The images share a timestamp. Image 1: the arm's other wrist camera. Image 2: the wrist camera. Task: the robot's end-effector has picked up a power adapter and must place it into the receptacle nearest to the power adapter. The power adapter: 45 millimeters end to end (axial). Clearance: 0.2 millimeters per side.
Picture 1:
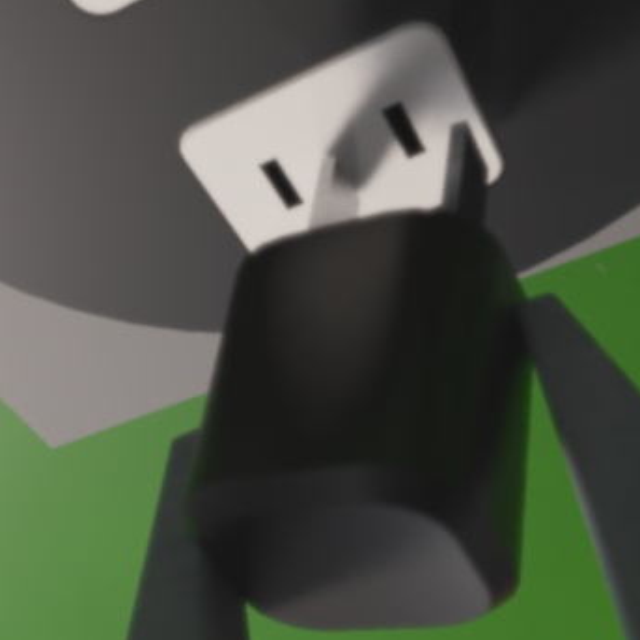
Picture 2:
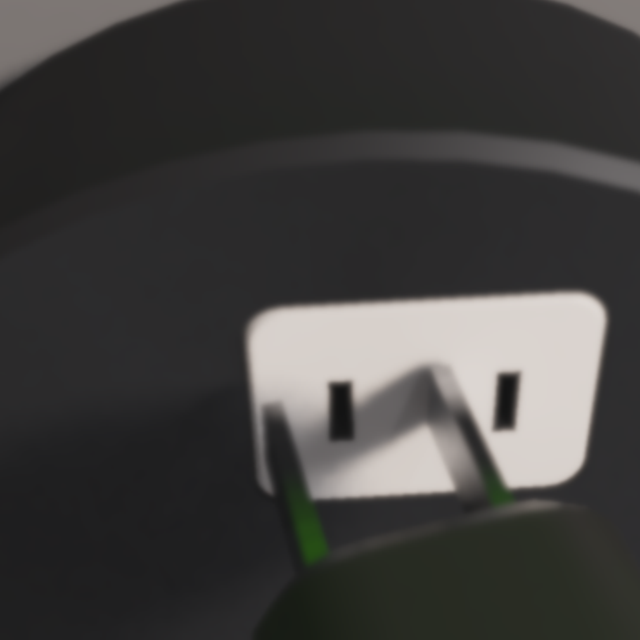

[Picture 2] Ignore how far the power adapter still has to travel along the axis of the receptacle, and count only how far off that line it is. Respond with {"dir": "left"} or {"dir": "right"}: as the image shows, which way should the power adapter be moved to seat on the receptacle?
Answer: {"dir": "right"}

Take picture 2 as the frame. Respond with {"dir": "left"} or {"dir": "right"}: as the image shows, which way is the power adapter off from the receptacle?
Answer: {"dir": "left"}

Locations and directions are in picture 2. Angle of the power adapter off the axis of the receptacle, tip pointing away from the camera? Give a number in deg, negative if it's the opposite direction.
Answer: -3

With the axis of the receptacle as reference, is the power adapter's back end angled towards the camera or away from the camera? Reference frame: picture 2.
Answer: away

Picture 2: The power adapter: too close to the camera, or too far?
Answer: Too close

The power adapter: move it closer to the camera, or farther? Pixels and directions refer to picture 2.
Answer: Farther

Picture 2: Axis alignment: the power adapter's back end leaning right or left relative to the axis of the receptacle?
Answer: right

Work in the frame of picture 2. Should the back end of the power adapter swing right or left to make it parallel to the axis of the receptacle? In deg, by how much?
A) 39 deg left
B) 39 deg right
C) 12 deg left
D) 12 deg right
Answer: C
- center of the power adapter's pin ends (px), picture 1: [404, 161]
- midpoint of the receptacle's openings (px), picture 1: [341, 158]
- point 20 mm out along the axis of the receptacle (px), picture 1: [360, 304]
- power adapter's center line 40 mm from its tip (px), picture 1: [350, 514]
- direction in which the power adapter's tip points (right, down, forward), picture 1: [0.26, -0.80, 0.54]
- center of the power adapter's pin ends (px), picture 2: [355, 408]
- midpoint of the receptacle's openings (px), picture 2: [424, 406]
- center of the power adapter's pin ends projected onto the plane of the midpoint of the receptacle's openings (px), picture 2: [354, 391]
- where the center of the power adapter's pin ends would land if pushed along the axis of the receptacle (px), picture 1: [402, 150]

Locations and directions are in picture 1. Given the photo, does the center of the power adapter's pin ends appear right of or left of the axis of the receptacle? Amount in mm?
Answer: right, 6 mm
